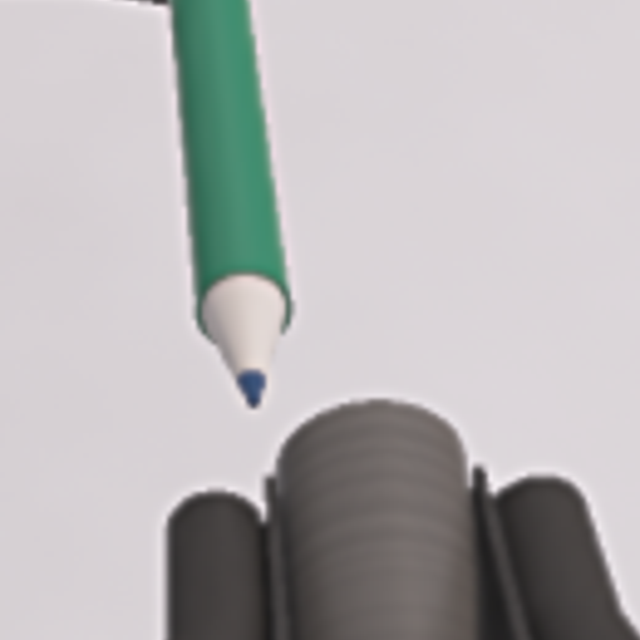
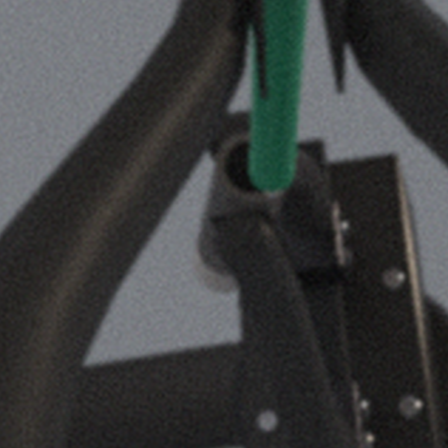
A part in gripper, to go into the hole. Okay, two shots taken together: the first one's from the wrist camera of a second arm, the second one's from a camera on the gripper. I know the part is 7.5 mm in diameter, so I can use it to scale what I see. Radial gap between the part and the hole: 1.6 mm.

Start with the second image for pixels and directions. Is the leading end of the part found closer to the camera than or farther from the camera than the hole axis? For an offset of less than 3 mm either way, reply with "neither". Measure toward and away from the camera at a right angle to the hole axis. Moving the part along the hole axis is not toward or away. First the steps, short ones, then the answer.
The second image: leading end at [270, 197], hole at [252, 166]
The first image: leading end at [254, 405], hole at [370, 466]
Let g be the gap along the axis, d the offset away from the second image's camera, and s the offset to the right in the second image
s ≈ 4.8 mm
In the second image it looks -4.3 mm out along the axis: 0.43 g + 0.9 d - 0.02 s = -4.3
In the first image it looks 5.3 mm out along the axis: 0.71 g + 0.19 d + 0.68 s = 5.3
Solving: g = 4.7 mm, d = -6.9 mm
So: Closer
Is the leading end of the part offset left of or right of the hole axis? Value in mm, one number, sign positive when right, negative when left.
4.8
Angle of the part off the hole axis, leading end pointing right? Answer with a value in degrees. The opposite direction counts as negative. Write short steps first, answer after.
Leading end at [270, 197]
50 mm back along its center line: [276, 71]
If it were straight, that would be at [317, 61]
The difference has a component of 35.6 px left
At about 6.91 px/mm, that's 35.6 / 6.91 = 5.2 mm
Its rear end leans asin(5.2 / 50) = 6° that way, so its leading end points right
So: 6
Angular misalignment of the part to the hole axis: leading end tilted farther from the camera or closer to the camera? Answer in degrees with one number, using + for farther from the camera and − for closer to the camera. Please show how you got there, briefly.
Leading end at [270, 197]
50 mm back along its center line: [276, 71]
If it were straight, that would be at [317, 61]
The difference has a component of 20.9 px closer to the camera
At about 5.94 px/mm, that's 20.9 / 5.94 = 3.5 mm
Its rear end leans asin(3.5 / 50) = 4° that way, so its leading end points farther from the camera
So: 4
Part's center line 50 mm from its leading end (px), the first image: [216, 66]
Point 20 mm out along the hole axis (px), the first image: [351, 283]
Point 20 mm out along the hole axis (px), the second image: [266, 118]
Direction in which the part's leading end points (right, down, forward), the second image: [0.05, 0.46, 0.89]
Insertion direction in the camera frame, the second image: [-0.07, 0.49, 0.87]
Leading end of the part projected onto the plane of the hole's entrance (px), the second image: [267, 207]
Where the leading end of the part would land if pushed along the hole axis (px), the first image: [256, 450]
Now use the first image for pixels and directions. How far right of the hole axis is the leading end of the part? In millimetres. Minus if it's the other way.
-8.0
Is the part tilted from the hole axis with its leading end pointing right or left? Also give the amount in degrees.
Right, 2 deg
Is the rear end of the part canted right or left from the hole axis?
Left
